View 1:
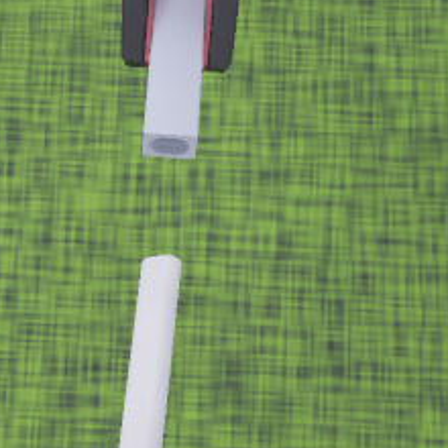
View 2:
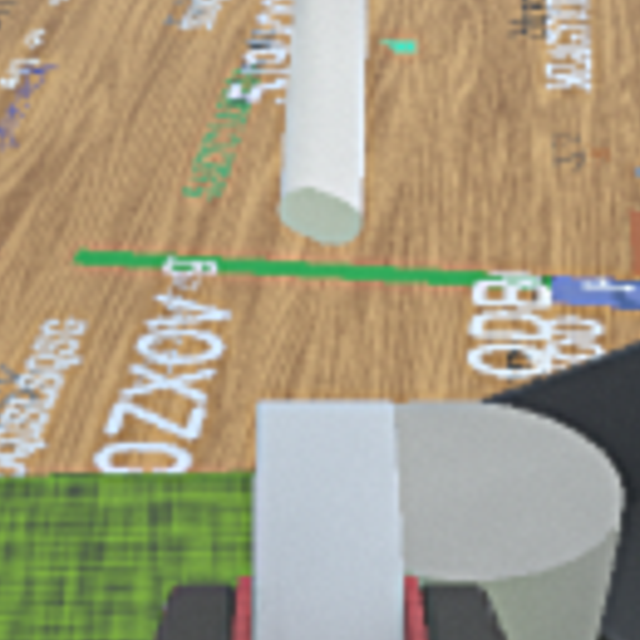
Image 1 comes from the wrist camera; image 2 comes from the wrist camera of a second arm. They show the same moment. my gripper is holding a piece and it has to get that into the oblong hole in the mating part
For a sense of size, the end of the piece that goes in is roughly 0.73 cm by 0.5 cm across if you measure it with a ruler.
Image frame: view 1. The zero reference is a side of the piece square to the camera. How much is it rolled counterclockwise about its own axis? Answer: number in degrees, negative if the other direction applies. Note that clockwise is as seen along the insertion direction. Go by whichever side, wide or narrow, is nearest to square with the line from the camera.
29

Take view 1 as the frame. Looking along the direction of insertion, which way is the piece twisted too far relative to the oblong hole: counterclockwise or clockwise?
counterclockwise

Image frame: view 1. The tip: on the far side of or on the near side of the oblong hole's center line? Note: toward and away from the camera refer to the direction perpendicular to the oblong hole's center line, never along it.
Near side

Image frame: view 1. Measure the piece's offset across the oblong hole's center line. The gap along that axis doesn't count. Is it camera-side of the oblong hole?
Yes.

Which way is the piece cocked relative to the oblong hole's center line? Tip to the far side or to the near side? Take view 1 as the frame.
Far side
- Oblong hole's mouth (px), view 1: (169, 146)
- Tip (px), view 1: (161, 262)
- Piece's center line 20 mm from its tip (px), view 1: (149, 366)
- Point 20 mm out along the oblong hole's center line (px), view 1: (162, 240)
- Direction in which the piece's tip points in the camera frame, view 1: [0.12, -0.93, 0.34]
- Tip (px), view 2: (320, 216)
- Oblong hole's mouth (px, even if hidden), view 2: (324, 439)
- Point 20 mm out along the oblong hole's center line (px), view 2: (322, 277)
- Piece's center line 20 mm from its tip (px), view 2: (326, 81)
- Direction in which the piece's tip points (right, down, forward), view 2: [-0.04, 0.67, -0.74]
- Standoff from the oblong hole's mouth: 26 mm
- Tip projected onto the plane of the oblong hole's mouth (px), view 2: (323, 417)
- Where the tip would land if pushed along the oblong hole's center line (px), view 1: (170, 139)

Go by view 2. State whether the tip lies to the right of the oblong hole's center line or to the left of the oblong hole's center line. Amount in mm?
0 mm
